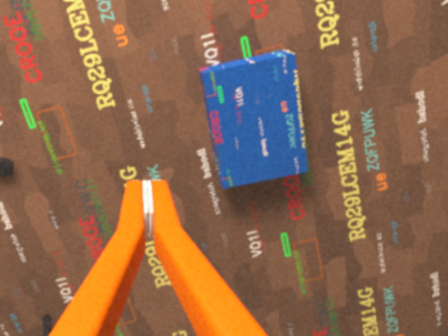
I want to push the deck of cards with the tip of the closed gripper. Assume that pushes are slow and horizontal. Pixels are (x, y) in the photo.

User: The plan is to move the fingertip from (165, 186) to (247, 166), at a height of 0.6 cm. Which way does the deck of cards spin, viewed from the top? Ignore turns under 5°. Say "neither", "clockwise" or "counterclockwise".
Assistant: counterclockwise
